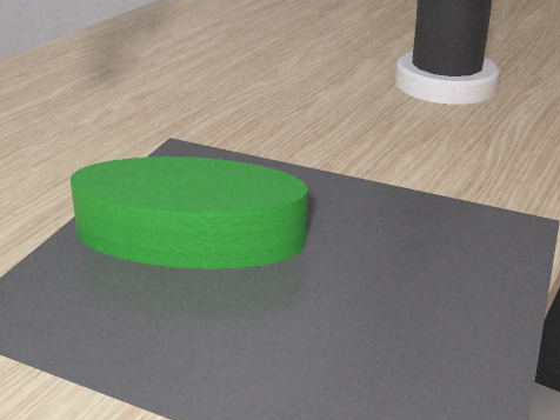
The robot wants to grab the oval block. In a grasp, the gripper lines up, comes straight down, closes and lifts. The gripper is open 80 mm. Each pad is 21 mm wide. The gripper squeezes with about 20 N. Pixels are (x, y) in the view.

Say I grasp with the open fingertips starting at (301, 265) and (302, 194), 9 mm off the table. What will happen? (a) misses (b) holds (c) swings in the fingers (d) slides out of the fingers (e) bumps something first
d
